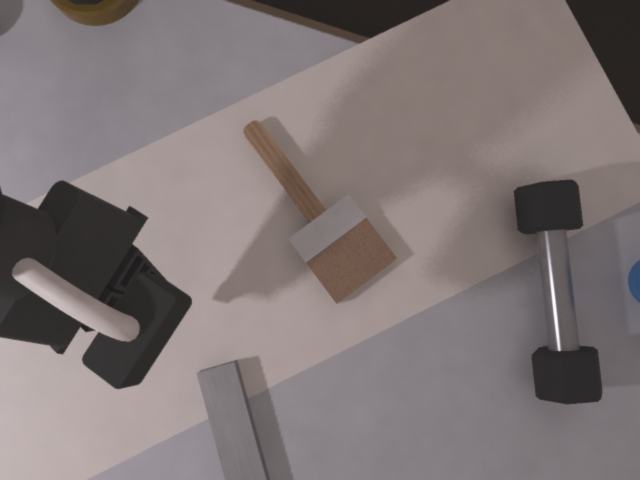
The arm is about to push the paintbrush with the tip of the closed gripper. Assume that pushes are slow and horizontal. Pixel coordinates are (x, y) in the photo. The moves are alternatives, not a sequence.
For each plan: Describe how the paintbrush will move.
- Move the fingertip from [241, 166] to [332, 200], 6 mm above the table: It slides, and turns clockwise by about 30° (seen from above).
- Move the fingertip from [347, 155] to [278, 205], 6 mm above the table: It slides, and turns counterclockwise by about 30° (seen from above).
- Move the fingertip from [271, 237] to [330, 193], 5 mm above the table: It slides, and turns clockwise by about 30° (seen from above).
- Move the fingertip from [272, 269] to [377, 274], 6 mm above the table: It slides, and turns counterclockwise by about 25° (seen from above).
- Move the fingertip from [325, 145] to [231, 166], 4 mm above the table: It slides, and turns counterclockwise by about 25° (seen from above).
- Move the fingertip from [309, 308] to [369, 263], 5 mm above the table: It slides, and turns counterclockwise by about 25° (seen from above).
